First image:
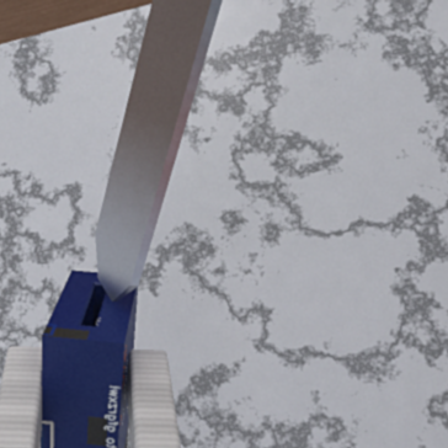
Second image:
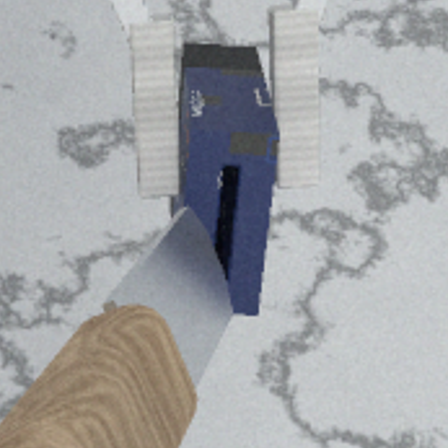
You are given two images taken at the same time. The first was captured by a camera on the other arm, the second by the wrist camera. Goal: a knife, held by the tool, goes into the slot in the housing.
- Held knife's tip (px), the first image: (107, 290)
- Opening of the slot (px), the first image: (95, 302)
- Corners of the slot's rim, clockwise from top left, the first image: (95, 282), (108, 283), (95, 325), (80, 324)
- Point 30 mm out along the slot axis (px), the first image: (101, 162)
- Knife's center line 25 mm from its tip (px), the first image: (135, 185)
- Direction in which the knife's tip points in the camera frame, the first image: [-0.22, 0.82, 0.52]
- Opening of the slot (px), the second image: (225, 225)
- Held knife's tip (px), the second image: (212, 252)
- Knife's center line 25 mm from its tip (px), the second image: (191, 285)
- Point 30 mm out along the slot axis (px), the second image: (233, 287)
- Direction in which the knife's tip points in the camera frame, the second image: [0.26, -0.34, 0.90]
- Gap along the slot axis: 0.001 m
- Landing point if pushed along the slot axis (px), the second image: (212, 249)
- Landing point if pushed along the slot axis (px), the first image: (106, 294)
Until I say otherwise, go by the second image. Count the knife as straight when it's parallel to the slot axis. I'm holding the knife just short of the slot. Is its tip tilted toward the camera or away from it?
Away from the camera.
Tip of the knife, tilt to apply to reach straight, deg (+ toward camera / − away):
9°
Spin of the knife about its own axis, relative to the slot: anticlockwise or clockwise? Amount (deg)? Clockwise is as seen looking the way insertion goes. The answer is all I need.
Anticlockwise, 28°
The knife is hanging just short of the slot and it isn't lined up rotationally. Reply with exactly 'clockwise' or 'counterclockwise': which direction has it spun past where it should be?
counterclockwise
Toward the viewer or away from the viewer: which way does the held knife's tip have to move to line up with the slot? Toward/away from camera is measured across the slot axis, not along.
Toward
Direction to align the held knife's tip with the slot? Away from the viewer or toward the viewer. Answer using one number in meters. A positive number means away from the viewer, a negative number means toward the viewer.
-0.004
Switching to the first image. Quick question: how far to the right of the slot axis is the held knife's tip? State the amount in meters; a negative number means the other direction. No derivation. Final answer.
0.002
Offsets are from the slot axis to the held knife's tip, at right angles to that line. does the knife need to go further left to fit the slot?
yes
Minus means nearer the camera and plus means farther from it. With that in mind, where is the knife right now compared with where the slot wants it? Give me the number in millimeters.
+5 mm
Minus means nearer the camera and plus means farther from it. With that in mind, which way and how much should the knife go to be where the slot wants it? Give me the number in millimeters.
-5 mm
